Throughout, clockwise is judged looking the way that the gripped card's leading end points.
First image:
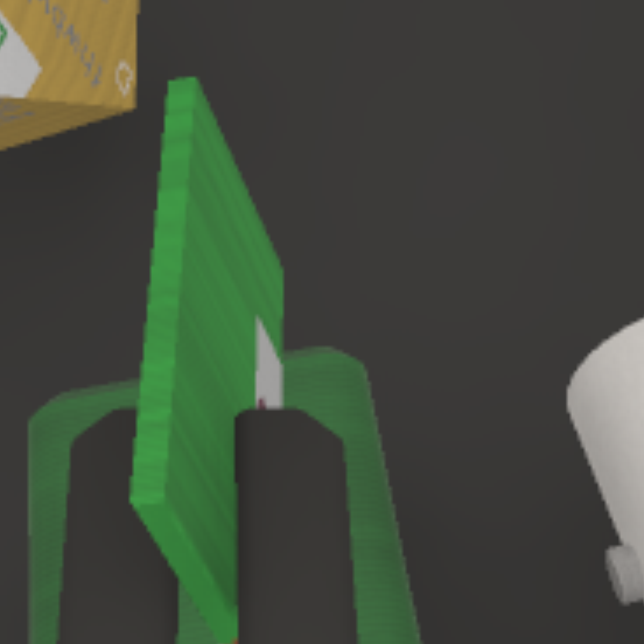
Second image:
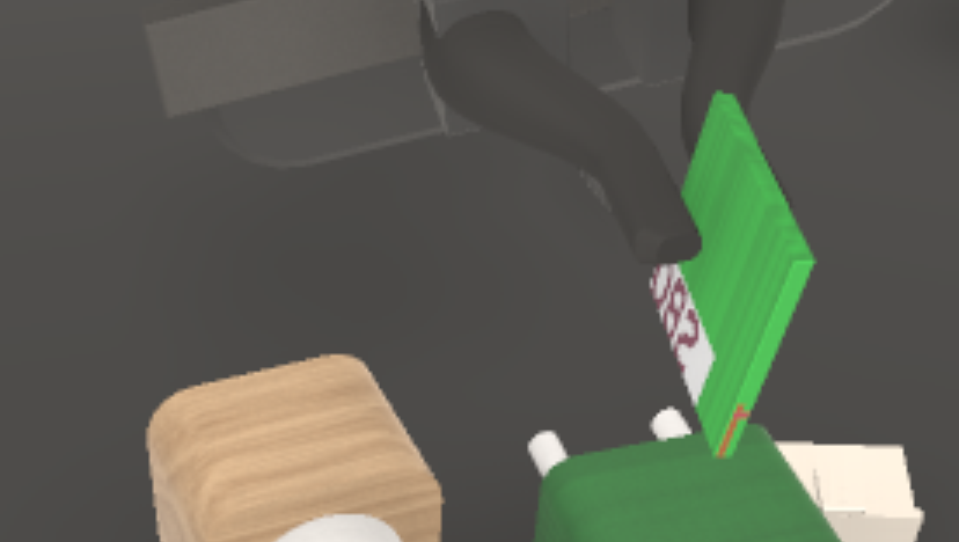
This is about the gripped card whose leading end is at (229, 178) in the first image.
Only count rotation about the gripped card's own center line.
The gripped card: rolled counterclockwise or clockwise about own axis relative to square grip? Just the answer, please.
Counterclockwise

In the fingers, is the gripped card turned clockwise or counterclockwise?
Counterclockwise
